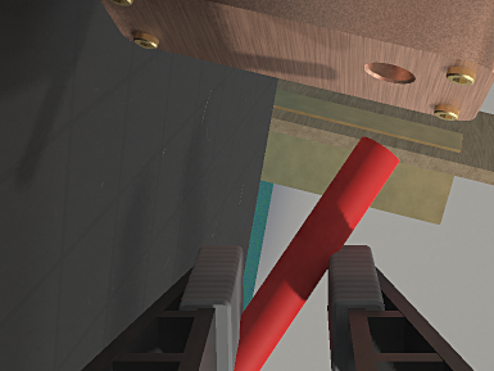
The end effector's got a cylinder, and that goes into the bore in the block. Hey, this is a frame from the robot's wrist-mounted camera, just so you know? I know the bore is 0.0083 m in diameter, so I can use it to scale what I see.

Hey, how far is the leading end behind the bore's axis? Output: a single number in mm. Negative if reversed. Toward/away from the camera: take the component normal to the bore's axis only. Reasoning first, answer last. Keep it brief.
Leading end at x=380, y=149, bore at x=389, y=73
Gap along the axis ≈ 13.1 mm
Pushed straight in, it lands at x=397, y=80
Its miss has a component of 5.0 px away from the viewer
Scale that way ≈ 1.89 px/mm
Offset = 5.0 / 1.89 = 2.6 mm
So: 2.6
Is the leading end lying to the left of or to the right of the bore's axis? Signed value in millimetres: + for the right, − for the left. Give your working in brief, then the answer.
Leading end at x=380, y=149, bore at x=389, y=73
Gap along the axis ≈ 13.1 mm
Pushed straight in, it lands at x=397, y=80
Its miss has a component of 9.8 px to the right
Scale that way ≈ 5.65 px/mm
Offset = 9.8 / 5.65 = 1.7 mm
So: 1.7
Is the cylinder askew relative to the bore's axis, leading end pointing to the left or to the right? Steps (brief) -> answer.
Leading end at x=380, y=149
30 mm back along its center line: x=284, y=292
If it were straight, that would be at x=337, y=316
The difference has a component of 58.0 px to the left
At about 5.87 px/mm, that's 58.0 / 5.87 = 9.9 mm
Its rear end leans asin(9.9 / 30) = 19° that way, so its leading end points to the right
So: Right
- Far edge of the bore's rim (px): x=387, y=80
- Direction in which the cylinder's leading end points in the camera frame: [0.56, -0.82, 0.13]
